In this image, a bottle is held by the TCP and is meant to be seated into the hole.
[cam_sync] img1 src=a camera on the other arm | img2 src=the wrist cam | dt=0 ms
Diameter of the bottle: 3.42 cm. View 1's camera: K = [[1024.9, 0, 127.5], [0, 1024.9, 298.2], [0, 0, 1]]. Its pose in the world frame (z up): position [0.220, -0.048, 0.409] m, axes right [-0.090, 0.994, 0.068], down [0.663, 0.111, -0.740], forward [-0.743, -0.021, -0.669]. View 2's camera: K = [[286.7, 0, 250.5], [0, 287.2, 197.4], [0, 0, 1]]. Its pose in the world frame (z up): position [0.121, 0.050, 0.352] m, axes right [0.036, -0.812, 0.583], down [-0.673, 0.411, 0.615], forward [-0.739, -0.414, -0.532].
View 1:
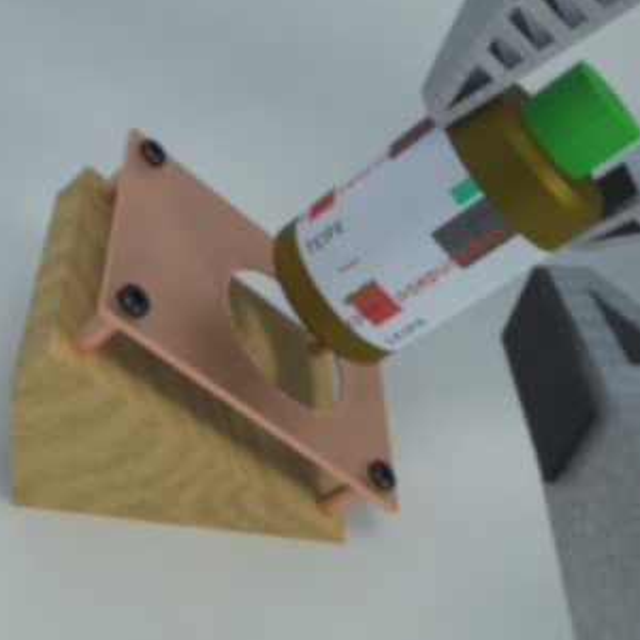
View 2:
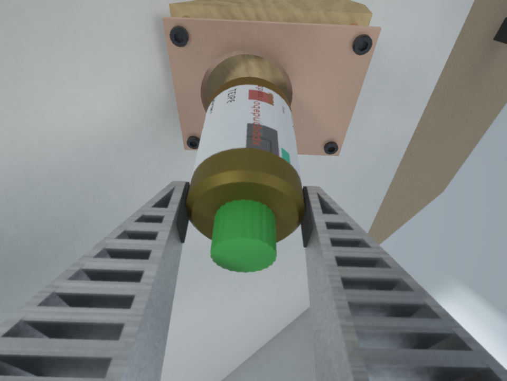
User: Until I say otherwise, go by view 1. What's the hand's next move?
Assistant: Shift the bottle 2.2 mm toward the bottom of the picture. Then slide it straight in.
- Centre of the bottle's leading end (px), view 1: (323, 298)
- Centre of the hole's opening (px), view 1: (290, 335)
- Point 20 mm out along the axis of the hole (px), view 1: (362, 285)
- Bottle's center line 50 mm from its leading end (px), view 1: (529, 154)
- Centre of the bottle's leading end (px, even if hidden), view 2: (249, 115)
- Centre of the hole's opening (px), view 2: (246, 97)
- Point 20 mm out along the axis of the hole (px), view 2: (245, 124)
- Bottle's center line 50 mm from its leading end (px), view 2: (245, 208)
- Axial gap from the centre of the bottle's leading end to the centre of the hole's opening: 11.1 mm
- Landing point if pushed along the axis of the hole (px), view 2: (250, 101)
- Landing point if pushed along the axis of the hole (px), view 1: (284, 326)
